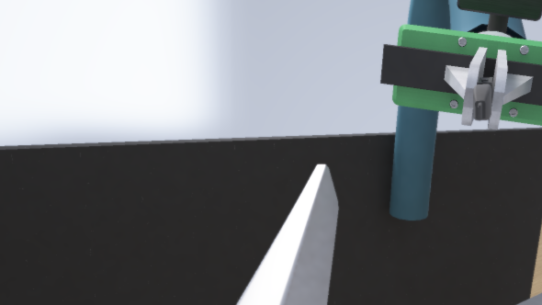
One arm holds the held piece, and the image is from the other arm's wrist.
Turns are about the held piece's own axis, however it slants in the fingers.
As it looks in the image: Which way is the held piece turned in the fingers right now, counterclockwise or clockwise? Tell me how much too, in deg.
10° counterclockwise
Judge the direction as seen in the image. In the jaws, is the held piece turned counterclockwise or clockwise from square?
counterclockwise
